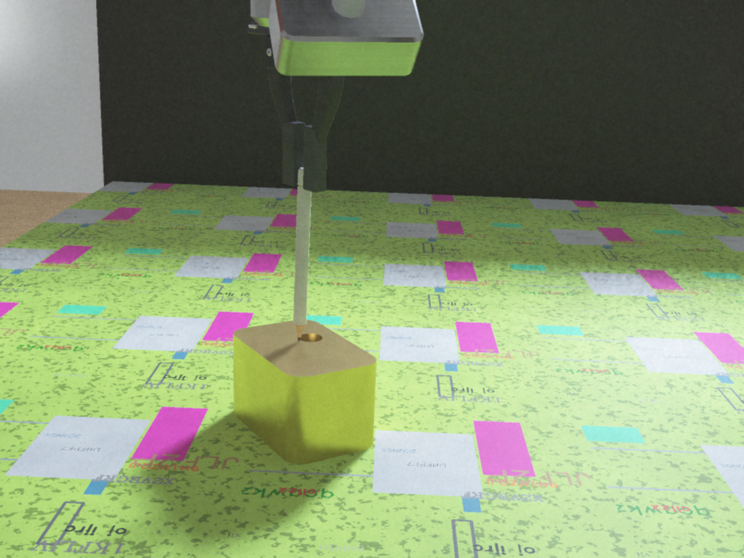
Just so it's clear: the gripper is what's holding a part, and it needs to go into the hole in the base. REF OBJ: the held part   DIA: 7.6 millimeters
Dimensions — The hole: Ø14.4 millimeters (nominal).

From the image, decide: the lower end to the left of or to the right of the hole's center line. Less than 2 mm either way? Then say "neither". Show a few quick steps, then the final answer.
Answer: Lower end at [298, 341], hole at [310, 337]
Gap along the axis ≈ 0.2 mm
Pushed straight in, it lands at [298, 341]
Its miss has a component of 11.2 px to the left
Scale that way ≈ 1.77 px/mm
Offset = 11.2 / 1.77 = 6.3 mm
Final answer: left
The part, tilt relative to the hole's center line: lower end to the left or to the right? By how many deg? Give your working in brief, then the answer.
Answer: Lower end at [298, 341]
50 mm back along its center line: [302, 254]
If it were straight, that would be at [300, 255]
The difference has a component of 1.8 px to the right
At about 1.82 px/mm, that's 1.8 / 1.82 = 1.0 mm
Its rear end leans asin(1.0 / 50) = 1° that way, so its lower end points to the left
Final answer: left, 1°
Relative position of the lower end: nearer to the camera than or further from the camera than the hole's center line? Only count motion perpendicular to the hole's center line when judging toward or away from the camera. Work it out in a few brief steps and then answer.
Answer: Lower end at [298, 341], hole at [310, 337]
Gap along the axis ≈ 0.2 mm
Pushed straight in, it lands at [298, 341]
Its miss has a component of 4.1 px nearer to the camera
Scale that way ≈ 0.6 px/mm
Offset = 4.1 / 0.6 = 6.8 mm
Final answer: nearer
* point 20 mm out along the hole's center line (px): [310, 304]
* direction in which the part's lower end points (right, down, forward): [-0.05, 0.97, 0.22]
